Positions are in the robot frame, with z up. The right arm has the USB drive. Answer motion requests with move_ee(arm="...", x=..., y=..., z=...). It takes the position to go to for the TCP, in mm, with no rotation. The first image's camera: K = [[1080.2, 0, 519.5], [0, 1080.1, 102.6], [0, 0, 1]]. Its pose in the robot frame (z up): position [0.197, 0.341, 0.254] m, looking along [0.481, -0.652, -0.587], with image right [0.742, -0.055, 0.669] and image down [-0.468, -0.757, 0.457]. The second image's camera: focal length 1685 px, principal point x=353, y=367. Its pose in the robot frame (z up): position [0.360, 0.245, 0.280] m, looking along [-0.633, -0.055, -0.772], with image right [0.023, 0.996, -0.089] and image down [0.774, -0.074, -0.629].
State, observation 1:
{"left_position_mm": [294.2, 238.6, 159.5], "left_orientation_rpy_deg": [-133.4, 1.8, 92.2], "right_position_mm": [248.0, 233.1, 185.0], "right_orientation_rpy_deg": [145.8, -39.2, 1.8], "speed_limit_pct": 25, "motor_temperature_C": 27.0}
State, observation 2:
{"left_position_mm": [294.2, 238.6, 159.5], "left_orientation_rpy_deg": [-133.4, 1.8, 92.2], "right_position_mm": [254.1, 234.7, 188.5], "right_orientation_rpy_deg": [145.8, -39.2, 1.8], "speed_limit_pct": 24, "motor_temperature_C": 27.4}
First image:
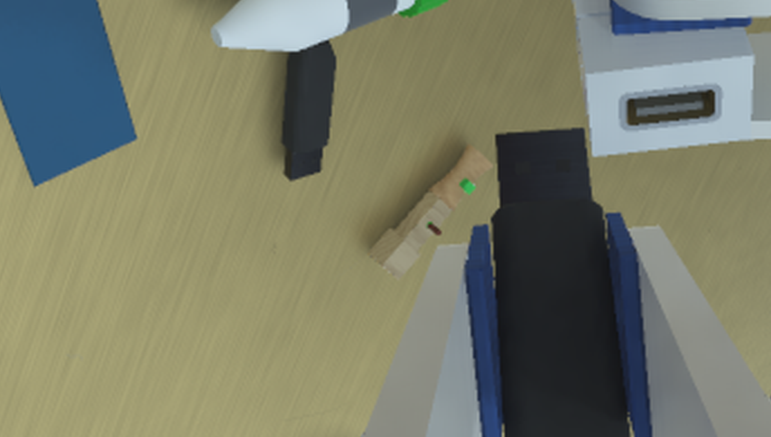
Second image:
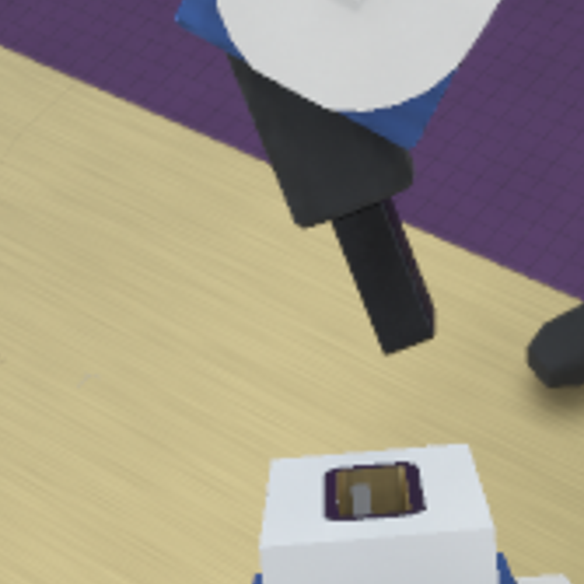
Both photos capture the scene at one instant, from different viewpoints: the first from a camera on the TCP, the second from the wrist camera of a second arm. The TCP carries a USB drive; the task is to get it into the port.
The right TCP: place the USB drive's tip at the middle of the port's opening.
move_ee(arm="right", x=274.0, y=231.3, z=194.4)

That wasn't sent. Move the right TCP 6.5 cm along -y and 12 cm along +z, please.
move_ee(arm="right", x=254.1, y=169.7, z=308.5)

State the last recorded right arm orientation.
[145.8, -39.2, 1.8]

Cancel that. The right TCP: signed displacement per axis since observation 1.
[6.1, 1.6, 3.5]
